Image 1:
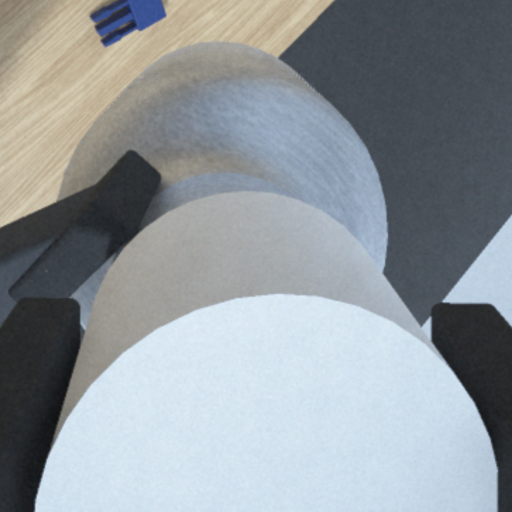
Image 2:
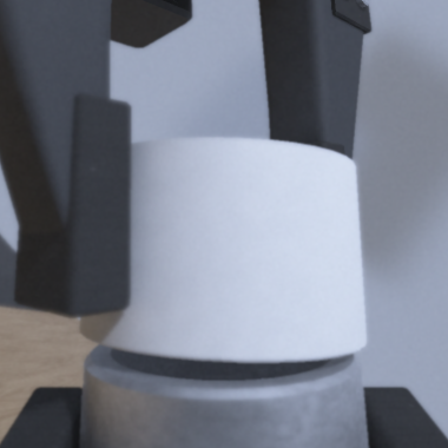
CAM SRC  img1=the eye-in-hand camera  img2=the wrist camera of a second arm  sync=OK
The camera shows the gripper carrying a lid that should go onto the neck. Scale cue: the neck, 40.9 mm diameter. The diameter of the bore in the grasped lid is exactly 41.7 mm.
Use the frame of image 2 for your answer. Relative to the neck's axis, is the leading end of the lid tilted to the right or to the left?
Left

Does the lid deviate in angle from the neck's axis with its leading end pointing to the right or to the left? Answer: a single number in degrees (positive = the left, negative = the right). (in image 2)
+2

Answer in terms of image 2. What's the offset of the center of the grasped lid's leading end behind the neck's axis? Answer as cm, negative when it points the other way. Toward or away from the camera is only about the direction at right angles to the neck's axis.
+0.35

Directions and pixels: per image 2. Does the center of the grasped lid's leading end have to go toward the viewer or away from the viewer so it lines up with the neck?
Toward

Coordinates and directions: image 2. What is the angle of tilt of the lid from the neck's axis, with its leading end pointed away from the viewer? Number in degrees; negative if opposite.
-2
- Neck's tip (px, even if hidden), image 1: (225, 352)
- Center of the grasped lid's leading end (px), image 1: (242, 343)
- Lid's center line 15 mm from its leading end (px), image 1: (257, 427)
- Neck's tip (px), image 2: (220, 347)
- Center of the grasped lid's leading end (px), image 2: (220, 330)
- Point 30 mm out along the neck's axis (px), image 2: (217, 156)
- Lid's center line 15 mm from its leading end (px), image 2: (222, 236)
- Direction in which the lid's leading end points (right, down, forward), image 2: [-0.04, 0.96, -0.28]
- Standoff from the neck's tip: 0.17 cm
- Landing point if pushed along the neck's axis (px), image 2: (220, 342)
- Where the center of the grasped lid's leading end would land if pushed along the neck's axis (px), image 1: (242, 335)

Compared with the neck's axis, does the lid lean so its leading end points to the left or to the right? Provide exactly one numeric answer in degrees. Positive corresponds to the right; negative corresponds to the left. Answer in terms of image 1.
-3
